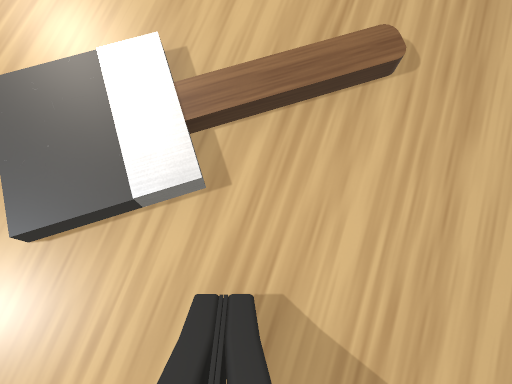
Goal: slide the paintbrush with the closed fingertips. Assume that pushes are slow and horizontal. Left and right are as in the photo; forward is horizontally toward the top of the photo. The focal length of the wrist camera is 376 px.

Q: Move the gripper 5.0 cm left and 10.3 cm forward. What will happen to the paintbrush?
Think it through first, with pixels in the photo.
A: The push goes from (224, 316) to (112, 60).
In the photo, it goes mostly up.
The center of mass is at (161, 114).
The push's line passes left of the center of mass.
Pushing up, left of the center of mass, turns it clockwise.
Answer: It slides, and turns clockwise by about 30° (seen from above).
